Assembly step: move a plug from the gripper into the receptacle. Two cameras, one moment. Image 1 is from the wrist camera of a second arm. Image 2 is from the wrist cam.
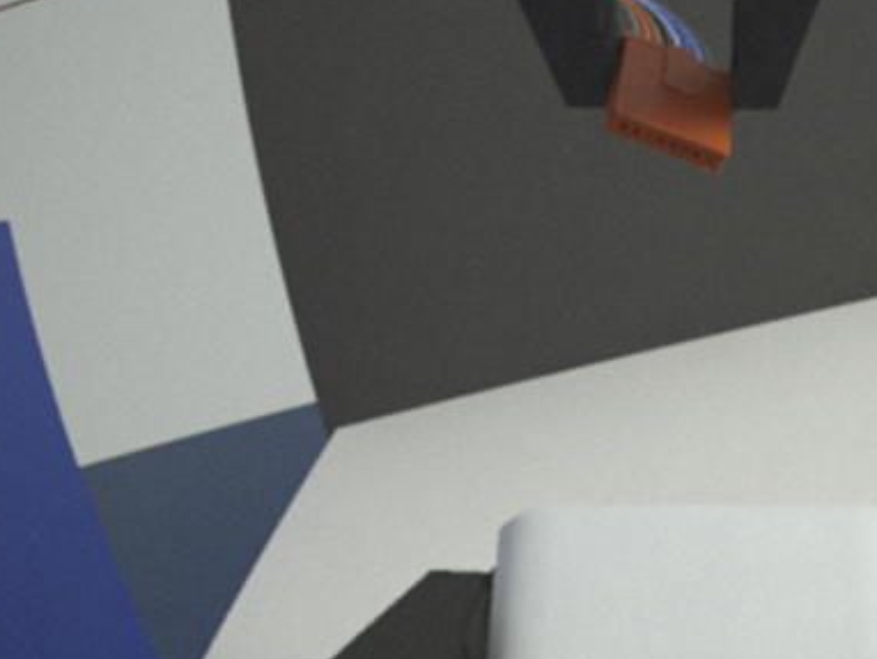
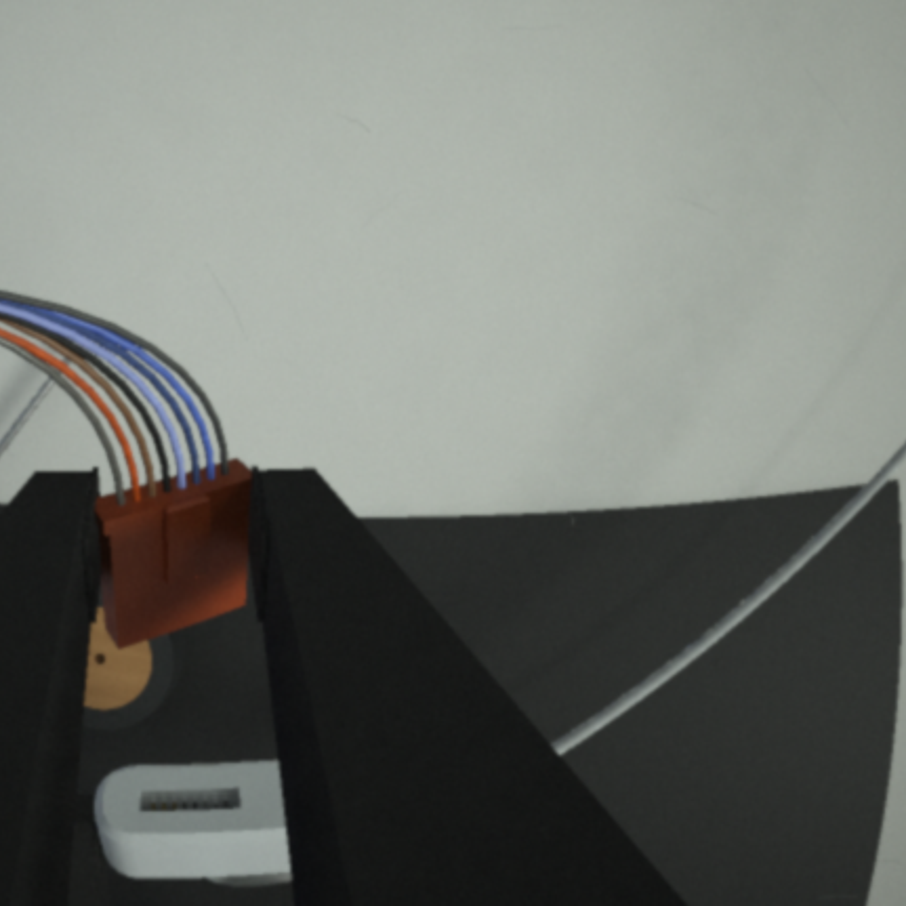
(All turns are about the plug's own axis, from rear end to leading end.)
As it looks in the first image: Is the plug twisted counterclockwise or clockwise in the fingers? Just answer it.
Clockwise

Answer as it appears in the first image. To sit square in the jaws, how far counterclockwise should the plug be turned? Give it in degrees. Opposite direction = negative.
+27
